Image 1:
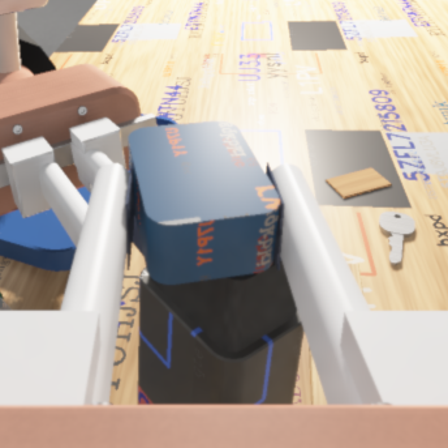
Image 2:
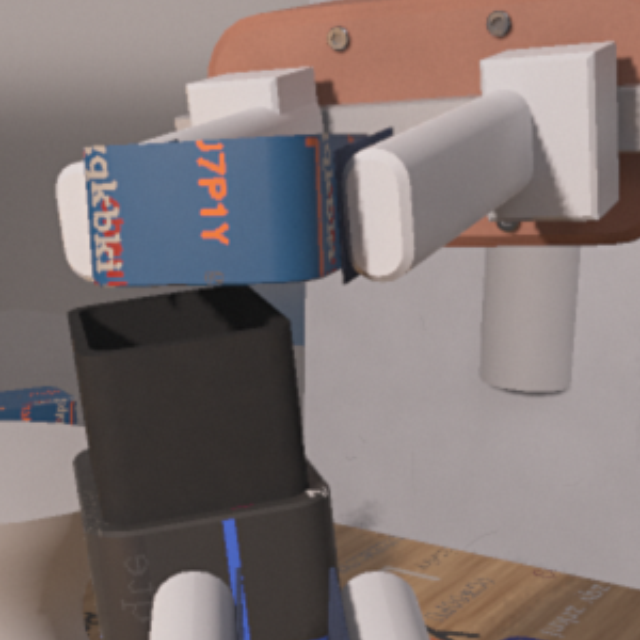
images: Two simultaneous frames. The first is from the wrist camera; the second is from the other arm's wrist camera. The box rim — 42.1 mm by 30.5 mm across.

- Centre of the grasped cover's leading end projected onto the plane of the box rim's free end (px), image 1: (194, 237)
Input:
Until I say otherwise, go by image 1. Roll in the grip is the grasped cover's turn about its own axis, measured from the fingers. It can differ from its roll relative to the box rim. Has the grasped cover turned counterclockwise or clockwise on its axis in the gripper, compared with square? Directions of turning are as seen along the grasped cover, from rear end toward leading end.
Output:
Counterclockwise
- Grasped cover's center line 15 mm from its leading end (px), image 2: (235, 168)
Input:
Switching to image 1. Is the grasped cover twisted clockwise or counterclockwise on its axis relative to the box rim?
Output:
Clockwise
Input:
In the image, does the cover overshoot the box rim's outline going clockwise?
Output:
Yes.
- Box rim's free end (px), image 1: (225, 225)
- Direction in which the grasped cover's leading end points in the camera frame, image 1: [0.00, 0.89, 0.45]
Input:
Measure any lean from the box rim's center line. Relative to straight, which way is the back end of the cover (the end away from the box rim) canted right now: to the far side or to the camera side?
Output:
Camera side
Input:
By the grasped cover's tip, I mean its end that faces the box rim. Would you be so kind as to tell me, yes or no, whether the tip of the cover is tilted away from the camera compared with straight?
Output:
Yes
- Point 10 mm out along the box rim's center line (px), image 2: (161, 251)
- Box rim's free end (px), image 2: (170, 316)
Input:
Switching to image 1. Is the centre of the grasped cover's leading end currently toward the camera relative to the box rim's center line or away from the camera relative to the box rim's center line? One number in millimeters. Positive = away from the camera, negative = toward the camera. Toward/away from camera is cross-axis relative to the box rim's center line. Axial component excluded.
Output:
-7.4
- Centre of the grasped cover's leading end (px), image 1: (195, 221)
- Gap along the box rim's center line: 5.7 mm
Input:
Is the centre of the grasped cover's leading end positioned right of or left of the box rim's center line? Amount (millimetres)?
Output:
Left, 8.9 mm
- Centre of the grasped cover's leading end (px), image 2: (240, 268)
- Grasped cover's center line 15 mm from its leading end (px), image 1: (197, 178)
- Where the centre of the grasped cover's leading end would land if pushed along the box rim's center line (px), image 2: (245, 305)
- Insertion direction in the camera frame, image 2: [0.12, 0.96, 0.26]
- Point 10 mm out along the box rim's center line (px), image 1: (228, 197)
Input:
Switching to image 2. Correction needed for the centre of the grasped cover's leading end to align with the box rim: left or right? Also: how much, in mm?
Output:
Left, 11.5 mm
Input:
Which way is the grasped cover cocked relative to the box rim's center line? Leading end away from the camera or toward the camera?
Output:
Toward
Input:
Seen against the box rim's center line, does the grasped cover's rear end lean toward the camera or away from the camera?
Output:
Away
